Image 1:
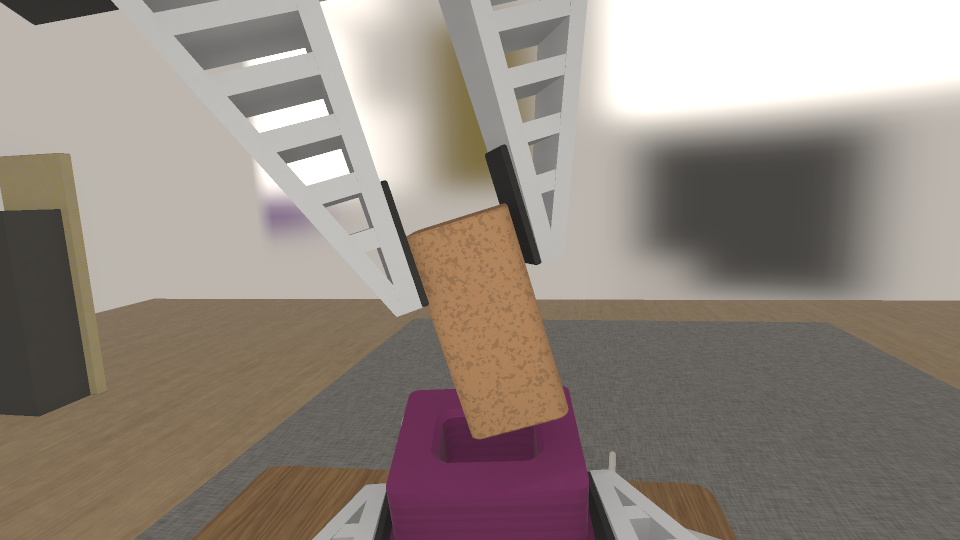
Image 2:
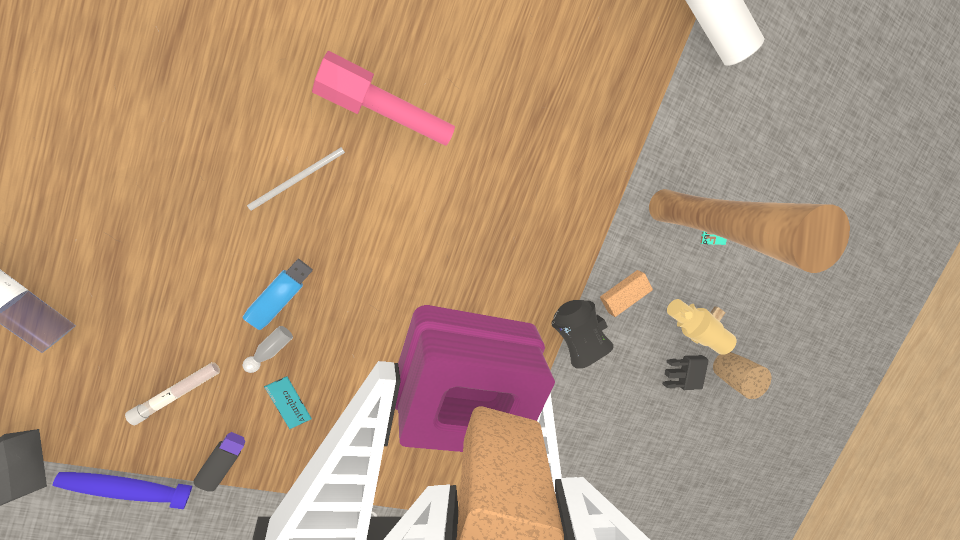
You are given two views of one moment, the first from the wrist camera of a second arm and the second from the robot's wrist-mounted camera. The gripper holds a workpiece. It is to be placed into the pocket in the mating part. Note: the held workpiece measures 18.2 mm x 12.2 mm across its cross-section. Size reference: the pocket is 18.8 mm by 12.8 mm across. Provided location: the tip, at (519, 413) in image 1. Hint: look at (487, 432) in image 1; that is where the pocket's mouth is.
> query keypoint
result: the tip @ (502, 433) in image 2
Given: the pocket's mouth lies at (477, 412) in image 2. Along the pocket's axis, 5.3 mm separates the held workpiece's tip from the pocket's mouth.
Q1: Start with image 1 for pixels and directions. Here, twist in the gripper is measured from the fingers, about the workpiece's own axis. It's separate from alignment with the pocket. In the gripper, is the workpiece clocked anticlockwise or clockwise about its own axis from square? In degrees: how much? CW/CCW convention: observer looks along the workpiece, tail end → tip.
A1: 19.9° clockwise
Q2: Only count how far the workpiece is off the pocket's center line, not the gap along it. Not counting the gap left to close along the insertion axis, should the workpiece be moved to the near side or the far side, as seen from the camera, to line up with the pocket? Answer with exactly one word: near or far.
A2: far
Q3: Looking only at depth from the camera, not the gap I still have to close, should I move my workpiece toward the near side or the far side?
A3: Toward the far side.
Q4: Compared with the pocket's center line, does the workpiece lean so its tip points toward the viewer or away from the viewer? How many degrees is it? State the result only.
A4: 12.8° toward
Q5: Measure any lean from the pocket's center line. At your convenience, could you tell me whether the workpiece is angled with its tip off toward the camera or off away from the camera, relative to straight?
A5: Toward
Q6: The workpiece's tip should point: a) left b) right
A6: a
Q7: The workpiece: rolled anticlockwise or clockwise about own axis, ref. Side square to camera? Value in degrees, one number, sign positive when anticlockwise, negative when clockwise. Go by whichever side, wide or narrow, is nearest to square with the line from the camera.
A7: -6.9
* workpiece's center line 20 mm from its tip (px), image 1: (488, 315)
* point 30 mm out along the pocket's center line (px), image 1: (478, 294)
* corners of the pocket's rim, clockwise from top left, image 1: (443, 412), (533, 409), (538, 455), (436, 458)
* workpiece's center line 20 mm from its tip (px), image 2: (505, 483)
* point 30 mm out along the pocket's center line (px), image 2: (500, 515)
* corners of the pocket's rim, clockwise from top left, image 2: (449, 389), (518, 397), (502, 433), (435, 426)
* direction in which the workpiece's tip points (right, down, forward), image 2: [0.00, -0.22, 0.98]
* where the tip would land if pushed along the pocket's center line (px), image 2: (498, 418)
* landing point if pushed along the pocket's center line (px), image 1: (520, 436)
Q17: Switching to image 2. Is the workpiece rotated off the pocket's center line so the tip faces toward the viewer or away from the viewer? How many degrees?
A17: 17.9° away
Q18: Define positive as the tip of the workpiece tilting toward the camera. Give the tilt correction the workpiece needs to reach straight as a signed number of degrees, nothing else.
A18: 17.9
